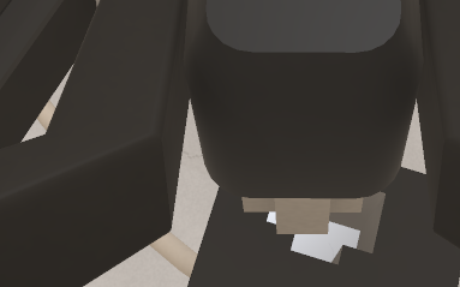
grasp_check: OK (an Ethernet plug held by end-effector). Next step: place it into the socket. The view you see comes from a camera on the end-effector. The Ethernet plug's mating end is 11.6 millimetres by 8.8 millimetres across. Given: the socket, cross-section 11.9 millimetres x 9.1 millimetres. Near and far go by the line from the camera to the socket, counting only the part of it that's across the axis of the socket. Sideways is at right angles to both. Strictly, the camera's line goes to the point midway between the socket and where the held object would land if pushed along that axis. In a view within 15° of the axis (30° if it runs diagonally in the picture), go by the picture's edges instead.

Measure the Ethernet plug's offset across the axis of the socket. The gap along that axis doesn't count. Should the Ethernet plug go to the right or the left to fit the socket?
It should go to the right.
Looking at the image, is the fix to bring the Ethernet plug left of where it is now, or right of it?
The fix is to bring it right.
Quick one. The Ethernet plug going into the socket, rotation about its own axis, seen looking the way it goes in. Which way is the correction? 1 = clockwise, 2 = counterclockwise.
1
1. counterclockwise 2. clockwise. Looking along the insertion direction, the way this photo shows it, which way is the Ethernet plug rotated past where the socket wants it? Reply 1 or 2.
1
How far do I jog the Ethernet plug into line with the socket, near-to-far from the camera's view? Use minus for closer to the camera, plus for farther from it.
+1.8 mm
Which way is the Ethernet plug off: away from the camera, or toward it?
toward
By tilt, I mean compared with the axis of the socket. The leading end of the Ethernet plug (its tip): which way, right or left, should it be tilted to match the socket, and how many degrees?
Left, 8°
